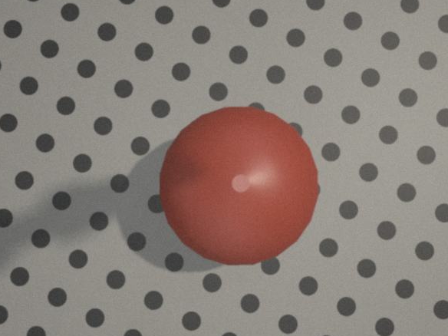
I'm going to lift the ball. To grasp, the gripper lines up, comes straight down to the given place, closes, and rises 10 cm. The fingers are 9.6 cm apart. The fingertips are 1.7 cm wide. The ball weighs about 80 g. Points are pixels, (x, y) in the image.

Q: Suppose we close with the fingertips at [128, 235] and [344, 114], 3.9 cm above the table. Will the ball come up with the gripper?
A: Yes
